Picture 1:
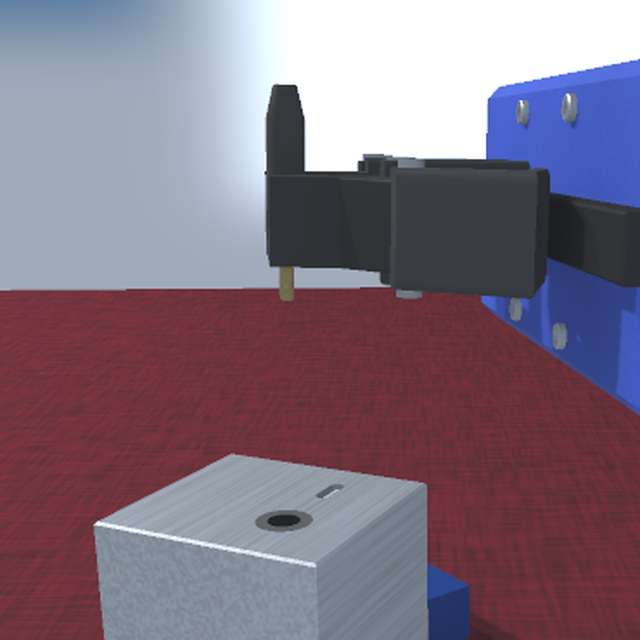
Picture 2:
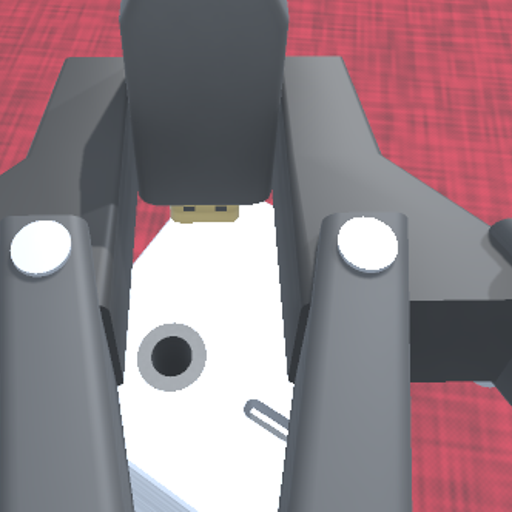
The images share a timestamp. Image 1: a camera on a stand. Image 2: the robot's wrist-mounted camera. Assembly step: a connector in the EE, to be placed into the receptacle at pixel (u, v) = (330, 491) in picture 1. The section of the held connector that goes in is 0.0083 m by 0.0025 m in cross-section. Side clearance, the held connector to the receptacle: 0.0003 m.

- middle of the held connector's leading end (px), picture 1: [286, 298]
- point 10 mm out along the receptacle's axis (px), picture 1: [328, 446]
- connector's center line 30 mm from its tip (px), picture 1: [284, 138]
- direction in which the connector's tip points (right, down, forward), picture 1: [-0.02, 0.97, 0.23]
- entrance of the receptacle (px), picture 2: [270, 419]
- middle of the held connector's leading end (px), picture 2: [205, 215]
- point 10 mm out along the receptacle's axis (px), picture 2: [271, 392]
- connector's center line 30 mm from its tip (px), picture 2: [204, 35]
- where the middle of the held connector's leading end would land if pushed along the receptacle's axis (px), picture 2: [216, 370]
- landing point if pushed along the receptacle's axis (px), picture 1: [295, 507]
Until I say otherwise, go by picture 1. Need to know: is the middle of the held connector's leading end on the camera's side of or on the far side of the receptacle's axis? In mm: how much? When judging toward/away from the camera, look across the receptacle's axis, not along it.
camera's side, 8.5 mm
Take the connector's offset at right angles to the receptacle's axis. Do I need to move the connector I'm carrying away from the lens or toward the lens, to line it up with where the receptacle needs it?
I need to move it away from the lens.
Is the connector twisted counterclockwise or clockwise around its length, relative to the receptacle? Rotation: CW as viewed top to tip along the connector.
counterclockwise
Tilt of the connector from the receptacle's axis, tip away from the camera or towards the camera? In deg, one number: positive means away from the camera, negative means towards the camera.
-2
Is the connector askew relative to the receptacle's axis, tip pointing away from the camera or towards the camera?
towards
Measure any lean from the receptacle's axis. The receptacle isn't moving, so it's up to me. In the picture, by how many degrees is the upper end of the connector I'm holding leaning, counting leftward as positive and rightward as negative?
-2°
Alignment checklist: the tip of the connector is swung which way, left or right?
left
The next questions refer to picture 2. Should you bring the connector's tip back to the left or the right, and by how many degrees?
The right, 2°
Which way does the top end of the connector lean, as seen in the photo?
Right
